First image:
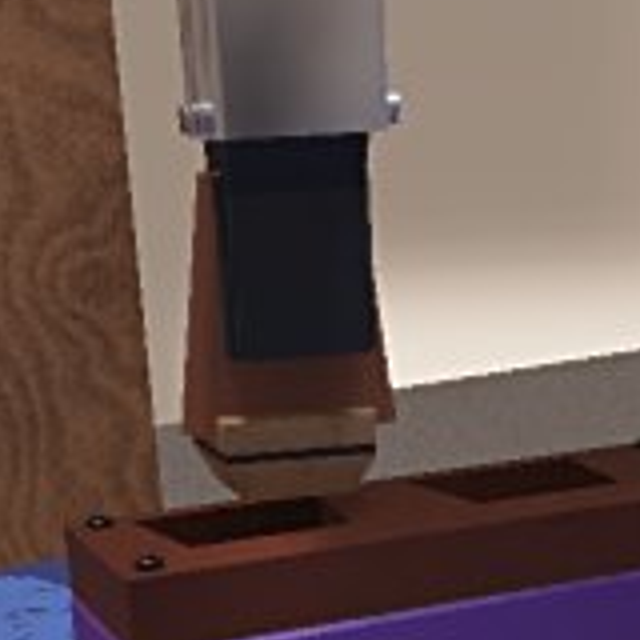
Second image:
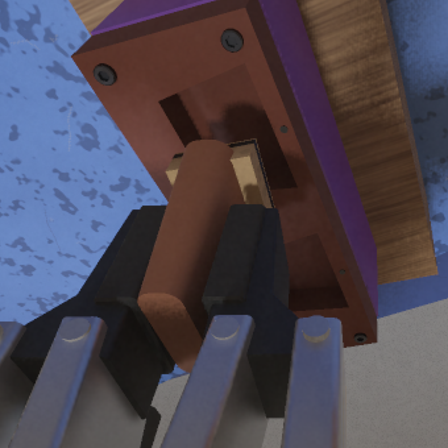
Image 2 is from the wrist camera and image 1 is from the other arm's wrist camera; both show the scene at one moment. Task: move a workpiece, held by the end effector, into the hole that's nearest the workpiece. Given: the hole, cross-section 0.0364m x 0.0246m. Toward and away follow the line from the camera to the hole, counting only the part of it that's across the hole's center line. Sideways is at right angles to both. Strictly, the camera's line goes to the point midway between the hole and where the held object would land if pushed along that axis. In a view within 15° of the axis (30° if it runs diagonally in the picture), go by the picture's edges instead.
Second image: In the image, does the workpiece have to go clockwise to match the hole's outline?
No.
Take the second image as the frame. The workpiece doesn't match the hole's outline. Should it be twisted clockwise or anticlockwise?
anticlockwise
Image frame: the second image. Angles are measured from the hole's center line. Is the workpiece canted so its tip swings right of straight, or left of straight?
Right
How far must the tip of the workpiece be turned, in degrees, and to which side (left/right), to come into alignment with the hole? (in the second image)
2 degrees, left
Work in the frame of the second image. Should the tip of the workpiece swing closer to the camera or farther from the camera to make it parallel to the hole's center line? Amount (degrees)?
farther, 2°
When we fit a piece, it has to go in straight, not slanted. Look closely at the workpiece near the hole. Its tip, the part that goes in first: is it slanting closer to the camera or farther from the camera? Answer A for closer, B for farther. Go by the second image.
A
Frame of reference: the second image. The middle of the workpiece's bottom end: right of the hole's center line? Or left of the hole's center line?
right
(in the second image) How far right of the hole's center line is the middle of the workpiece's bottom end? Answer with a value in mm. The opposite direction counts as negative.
4.7
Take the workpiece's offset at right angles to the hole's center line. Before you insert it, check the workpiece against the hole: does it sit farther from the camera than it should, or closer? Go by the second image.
Farther
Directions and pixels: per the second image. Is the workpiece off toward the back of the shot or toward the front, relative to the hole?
Toward the back
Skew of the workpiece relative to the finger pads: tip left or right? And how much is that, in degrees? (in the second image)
right, 2°
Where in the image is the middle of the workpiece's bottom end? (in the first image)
(292, 486)
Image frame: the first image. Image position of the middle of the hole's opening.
(248, 520)
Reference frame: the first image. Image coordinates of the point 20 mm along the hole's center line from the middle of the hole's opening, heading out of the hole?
(239, 405)
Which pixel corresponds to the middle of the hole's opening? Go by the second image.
(230, 141)
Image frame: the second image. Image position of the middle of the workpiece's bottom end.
(237, 179)
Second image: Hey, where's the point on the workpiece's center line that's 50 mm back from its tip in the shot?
(182, 329)
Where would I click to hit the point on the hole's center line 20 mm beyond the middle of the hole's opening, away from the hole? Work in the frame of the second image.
(213, 186)
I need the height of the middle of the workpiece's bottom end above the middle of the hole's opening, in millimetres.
5.2 mm
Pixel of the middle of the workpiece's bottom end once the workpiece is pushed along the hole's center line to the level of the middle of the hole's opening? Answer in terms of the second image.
(240, 168)
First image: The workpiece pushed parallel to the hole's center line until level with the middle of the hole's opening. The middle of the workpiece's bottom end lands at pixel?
(294, 515)
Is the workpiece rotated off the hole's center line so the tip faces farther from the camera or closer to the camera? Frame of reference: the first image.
farther
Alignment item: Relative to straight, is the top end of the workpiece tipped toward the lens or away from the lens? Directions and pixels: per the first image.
The top end is tipped 2° toward the lens.
